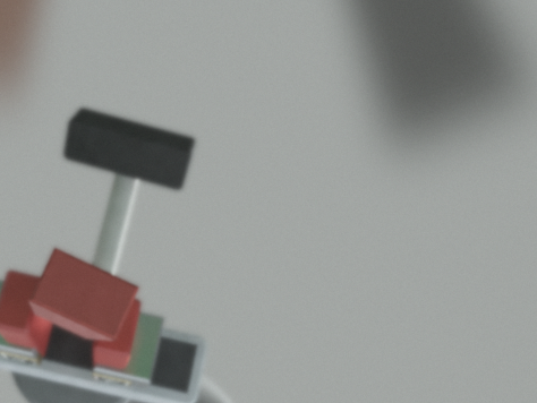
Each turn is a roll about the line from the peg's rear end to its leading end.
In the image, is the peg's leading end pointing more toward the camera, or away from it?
Toward

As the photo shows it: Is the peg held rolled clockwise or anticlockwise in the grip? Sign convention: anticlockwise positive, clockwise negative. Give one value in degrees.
-12

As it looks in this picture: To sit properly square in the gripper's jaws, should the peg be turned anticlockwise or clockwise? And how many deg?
12° anticlockwise

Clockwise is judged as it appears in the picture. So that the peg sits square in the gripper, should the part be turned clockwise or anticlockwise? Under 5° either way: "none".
Anticlockwise
